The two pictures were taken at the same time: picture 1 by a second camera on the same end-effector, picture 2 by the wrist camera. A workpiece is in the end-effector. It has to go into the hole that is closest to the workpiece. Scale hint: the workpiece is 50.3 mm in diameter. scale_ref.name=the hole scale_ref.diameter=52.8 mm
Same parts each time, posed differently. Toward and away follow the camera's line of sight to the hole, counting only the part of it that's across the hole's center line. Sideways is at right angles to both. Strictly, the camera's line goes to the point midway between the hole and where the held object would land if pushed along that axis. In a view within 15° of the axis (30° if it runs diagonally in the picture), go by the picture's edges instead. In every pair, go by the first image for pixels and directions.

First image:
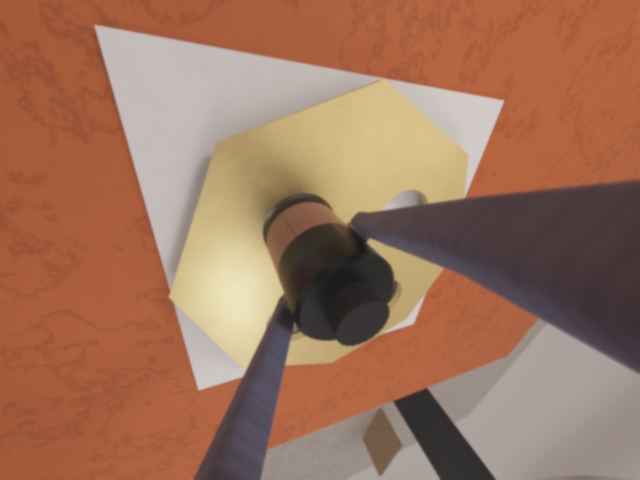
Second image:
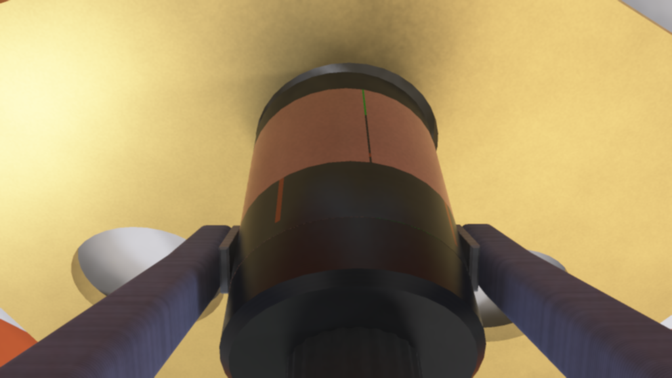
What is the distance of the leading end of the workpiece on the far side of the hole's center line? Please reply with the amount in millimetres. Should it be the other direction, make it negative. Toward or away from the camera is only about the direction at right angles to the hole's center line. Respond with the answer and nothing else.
0.3
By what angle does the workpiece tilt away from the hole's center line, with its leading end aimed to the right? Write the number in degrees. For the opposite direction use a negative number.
0
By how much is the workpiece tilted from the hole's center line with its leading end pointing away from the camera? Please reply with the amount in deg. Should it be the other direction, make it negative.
0
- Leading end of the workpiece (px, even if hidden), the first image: (300, 231)
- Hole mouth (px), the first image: (301, 229)
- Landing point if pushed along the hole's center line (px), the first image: (300, 230)

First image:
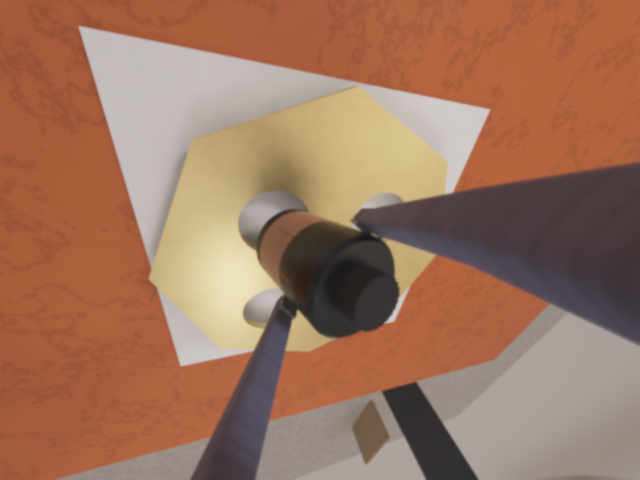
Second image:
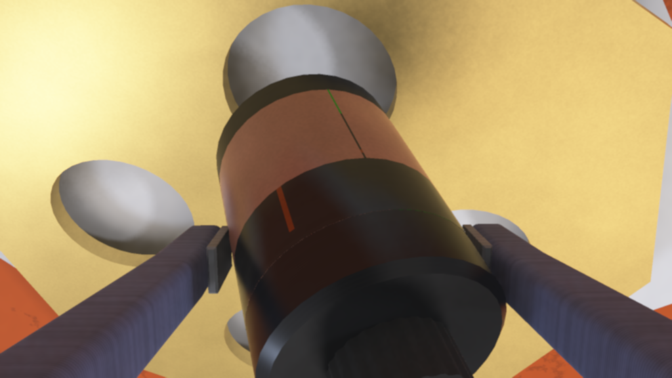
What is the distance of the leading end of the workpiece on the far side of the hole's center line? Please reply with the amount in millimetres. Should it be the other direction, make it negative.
8.1
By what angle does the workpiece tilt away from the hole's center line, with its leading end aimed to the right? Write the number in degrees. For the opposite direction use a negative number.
-16
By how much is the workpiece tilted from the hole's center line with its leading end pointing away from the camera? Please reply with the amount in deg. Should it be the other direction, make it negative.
10
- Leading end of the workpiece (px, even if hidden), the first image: (290, 244)
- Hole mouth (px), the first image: (275, 224)
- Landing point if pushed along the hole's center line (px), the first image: (285, 231)

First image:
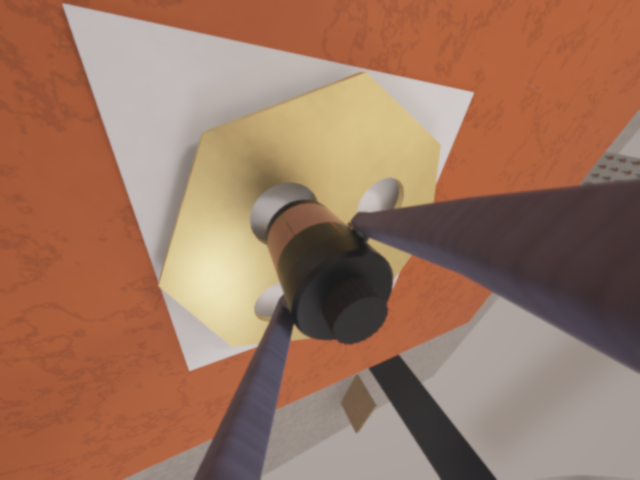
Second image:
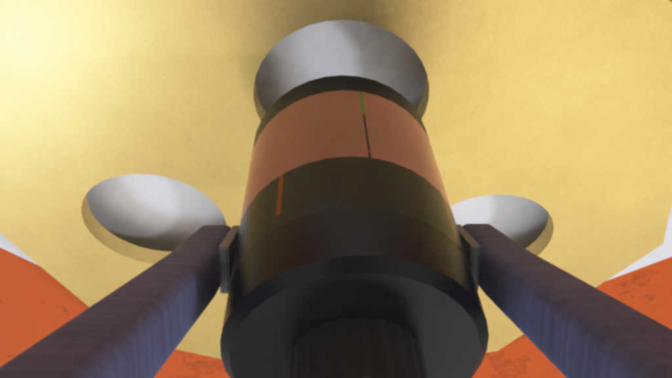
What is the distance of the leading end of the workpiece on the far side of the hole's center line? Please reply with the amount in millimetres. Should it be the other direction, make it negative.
6.8
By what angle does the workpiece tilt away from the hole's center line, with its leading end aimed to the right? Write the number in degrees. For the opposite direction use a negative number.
2
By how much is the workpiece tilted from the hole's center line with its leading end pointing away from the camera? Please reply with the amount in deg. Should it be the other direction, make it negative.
10
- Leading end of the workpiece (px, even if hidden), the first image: (301, 233)
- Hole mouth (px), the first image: (286, 217)
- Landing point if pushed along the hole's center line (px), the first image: (292, 222)

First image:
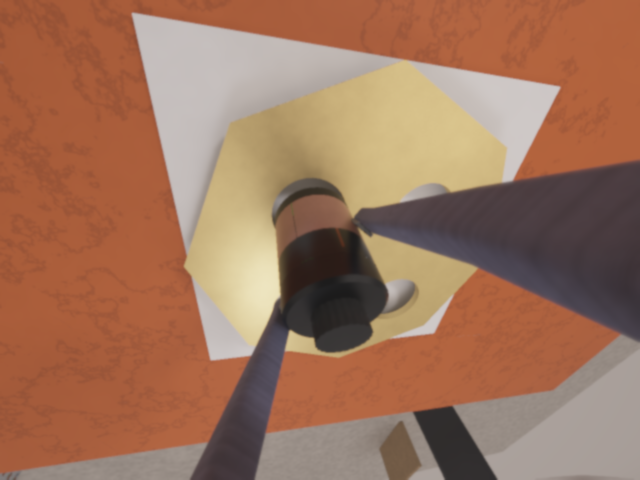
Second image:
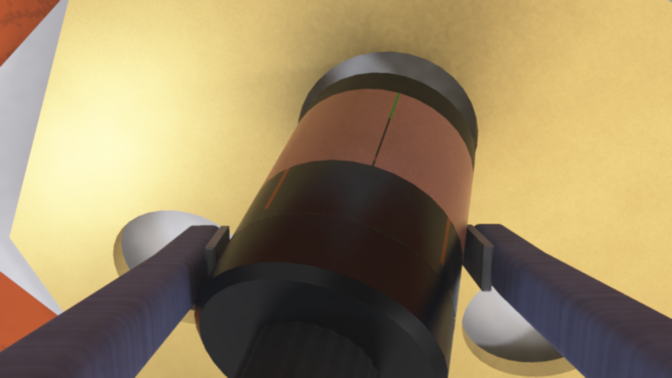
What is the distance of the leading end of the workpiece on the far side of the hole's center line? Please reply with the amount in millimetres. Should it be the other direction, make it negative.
0.5
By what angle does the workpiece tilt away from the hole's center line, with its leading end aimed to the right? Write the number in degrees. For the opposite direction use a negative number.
4
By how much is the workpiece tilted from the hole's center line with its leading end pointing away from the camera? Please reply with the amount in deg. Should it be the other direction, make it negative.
-11
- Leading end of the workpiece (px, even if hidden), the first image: (312, 218)
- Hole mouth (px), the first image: (310, 215)
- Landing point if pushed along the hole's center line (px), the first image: (311, 215)

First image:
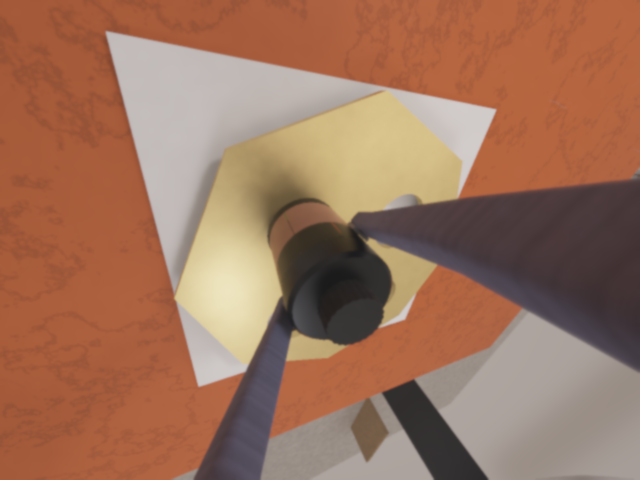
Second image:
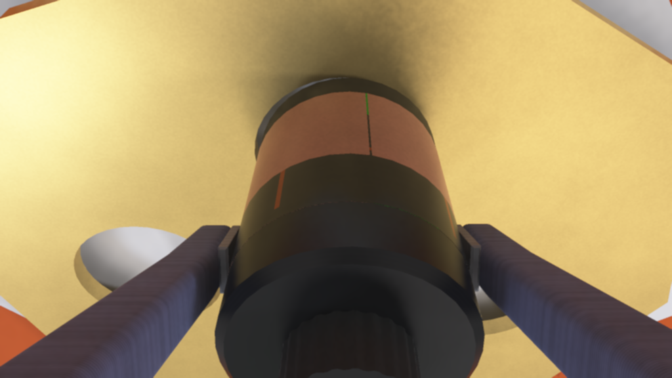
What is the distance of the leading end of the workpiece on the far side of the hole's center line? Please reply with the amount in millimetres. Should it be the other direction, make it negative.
-2.5
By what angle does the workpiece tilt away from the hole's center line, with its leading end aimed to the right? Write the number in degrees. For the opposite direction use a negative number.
3
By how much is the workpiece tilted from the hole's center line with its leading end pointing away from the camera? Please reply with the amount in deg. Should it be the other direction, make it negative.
7
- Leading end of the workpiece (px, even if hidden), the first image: (304, 232)
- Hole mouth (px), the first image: (303, 232)
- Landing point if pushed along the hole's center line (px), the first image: (302, 229)

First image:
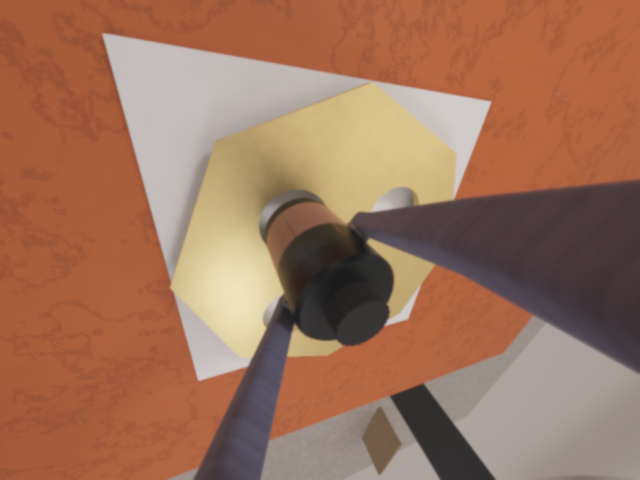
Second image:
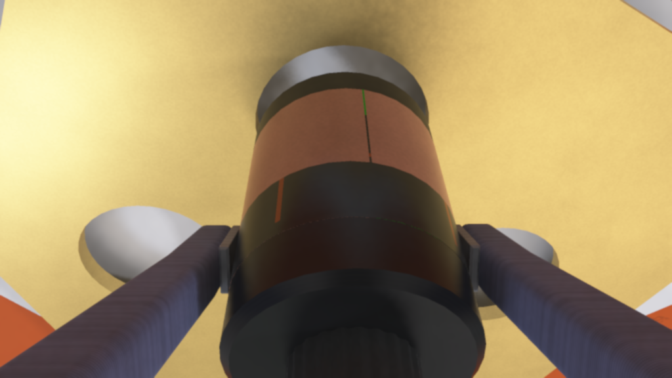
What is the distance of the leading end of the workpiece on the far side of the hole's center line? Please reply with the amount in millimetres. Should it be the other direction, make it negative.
0.0
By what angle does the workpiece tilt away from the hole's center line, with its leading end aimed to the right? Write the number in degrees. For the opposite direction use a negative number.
0
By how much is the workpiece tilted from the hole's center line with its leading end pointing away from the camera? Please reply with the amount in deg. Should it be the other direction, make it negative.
0
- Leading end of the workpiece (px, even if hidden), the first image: (300, 231)
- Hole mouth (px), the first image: (295, 224)
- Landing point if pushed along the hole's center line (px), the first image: (295, 224)
